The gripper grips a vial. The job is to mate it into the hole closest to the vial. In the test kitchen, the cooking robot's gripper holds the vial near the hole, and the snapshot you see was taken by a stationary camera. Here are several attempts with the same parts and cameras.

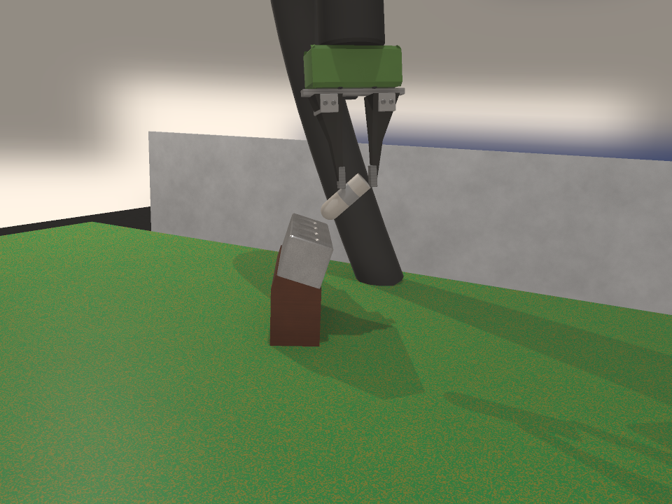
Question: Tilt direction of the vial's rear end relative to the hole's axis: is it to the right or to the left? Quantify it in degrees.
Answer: Right, 29°
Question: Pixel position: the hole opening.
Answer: (308, 236)
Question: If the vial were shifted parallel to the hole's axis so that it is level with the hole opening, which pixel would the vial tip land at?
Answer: (315, 238)

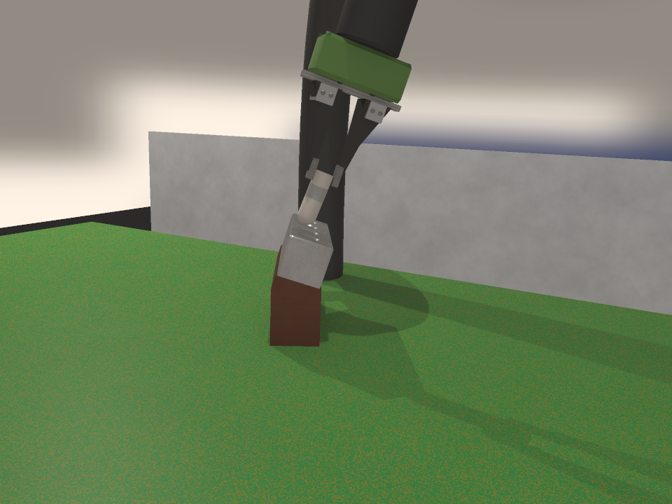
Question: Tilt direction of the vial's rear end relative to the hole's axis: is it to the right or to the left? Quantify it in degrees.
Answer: Right, 4°
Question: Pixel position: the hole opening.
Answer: (308, 236)
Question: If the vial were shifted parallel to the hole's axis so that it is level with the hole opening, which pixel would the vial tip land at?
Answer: (300, 234)

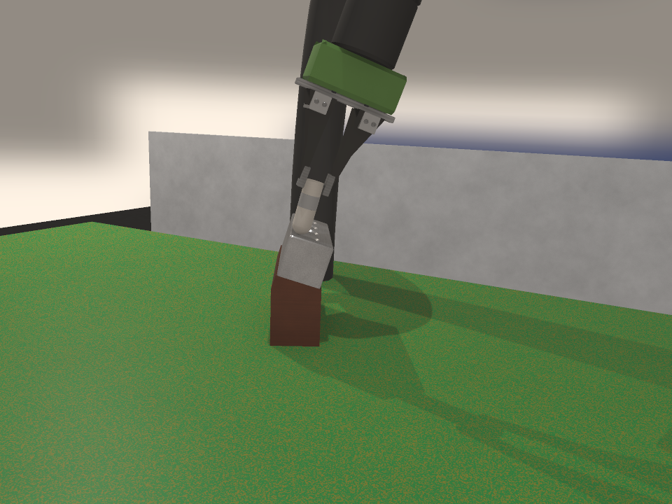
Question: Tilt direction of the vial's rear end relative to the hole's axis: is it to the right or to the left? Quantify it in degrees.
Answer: Left, 2°
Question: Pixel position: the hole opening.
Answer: (308, 236)
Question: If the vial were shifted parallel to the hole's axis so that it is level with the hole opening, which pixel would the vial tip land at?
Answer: (299, 234)

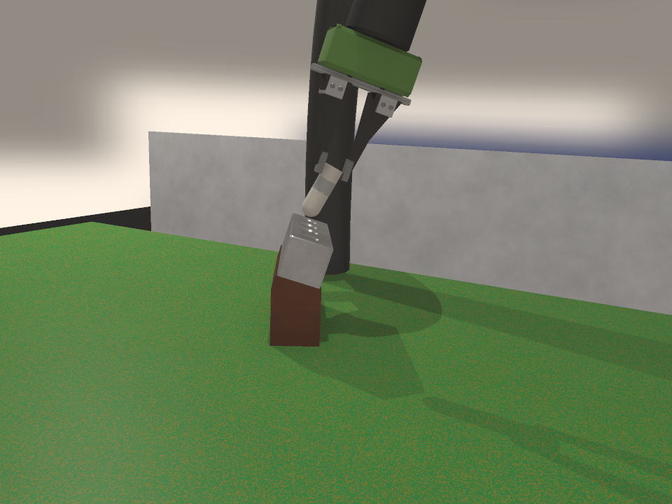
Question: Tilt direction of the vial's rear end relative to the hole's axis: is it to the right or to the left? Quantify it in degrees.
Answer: Right, 12°
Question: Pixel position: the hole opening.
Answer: (308, 236)
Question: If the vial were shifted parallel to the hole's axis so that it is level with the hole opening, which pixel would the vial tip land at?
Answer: (300, 234)

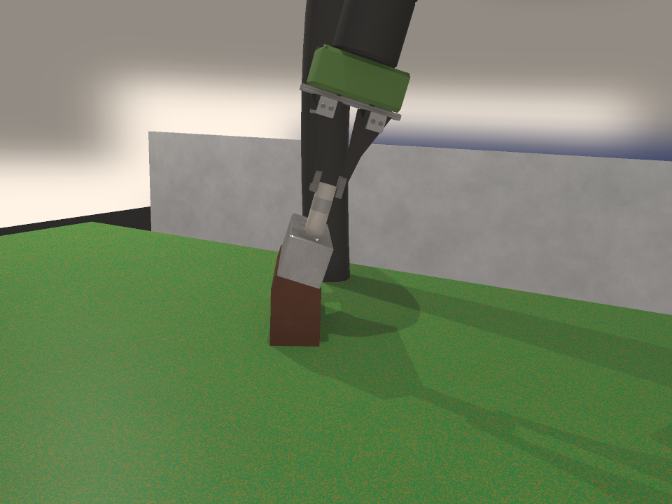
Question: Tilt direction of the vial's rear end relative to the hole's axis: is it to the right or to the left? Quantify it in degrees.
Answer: Left, 3°
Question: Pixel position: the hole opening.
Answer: (308, 236)
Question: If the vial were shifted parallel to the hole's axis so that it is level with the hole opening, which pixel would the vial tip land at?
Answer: (311, 237)

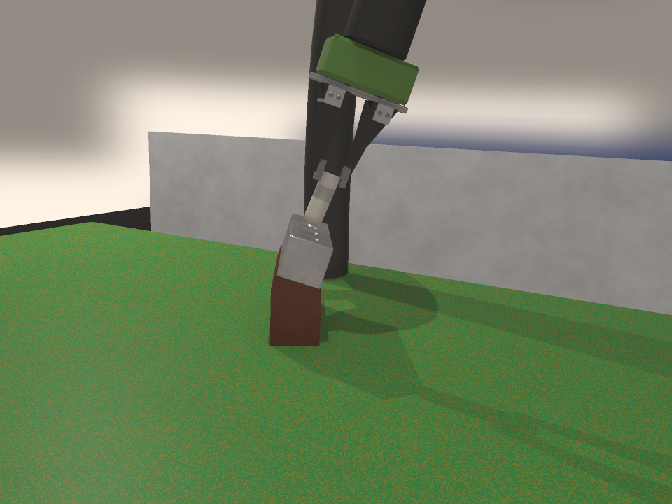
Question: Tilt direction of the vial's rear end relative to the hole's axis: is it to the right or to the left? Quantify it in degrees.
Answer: Right, 4°
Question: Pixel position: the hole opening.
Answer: (308, 236)
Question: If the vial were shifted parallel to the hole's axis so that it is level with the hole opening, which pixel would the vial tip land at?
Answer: (306, 235)

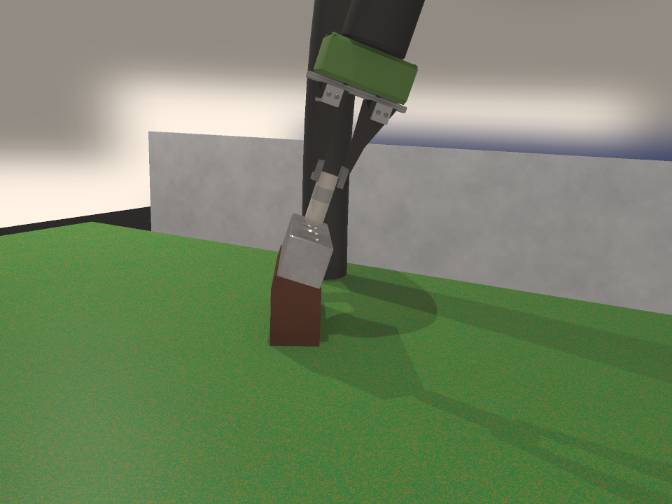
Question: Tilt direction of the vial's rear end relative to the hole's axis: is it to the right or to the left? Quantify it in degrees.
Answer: 0°
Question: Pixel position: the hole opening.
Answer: (308, 236)
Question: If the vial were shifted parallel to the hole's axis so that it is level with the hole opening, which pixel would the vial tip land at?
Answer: (308, 236)

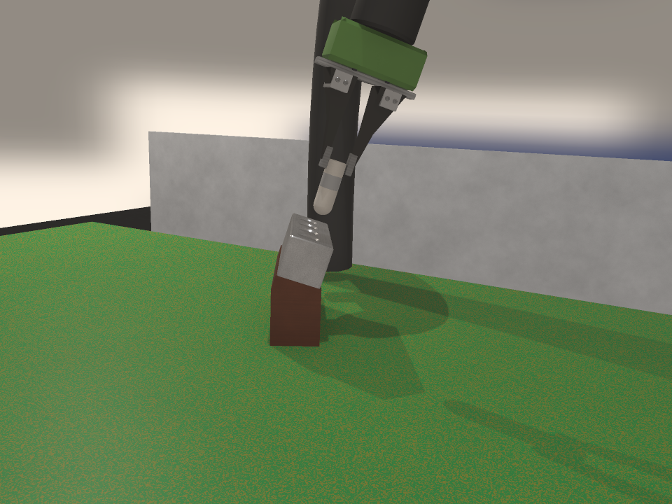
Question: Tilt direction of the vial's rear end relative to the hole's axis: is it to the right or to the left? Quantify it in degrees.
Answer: Left, 1°
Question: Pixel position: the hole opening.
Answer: (308, 236)
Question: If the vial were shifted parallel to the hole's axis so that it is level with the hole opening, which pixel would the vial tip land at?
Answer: (311, 238)
